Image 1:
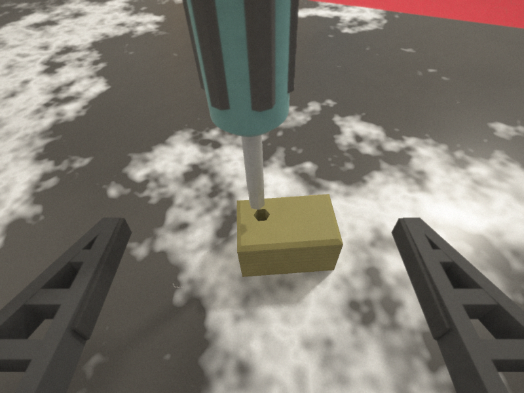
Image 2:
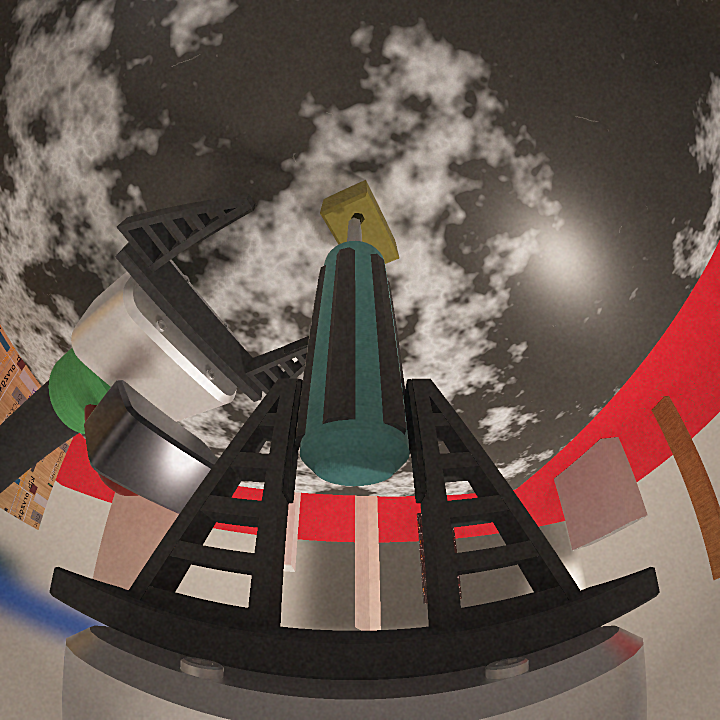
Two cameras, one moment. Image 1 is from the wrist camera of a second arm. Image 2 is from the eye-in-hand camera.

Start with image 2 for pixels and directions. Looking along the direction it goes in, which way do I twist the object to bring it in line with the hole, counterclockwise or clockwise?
Twist it 18° counterclockwise.
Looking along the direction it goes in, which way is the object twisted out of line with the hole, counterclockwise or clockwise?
It's twisted 18° clockwise out of line.
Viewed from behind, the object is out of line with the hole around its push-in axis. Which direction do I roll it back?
Counterclockwise
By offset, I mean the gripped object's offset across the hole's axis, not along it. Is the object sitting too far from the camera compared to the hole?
No
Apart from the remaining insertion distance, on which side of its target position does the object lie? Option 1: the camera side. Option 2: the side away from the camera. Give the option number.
1
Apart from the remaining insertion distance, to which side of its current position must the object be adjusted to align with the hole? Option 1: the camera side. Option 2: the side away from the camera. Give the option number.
2
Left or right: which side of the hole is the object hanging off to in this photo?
left
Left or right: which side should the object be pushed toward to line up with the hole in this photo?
right
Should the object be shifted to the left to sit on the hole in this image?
No
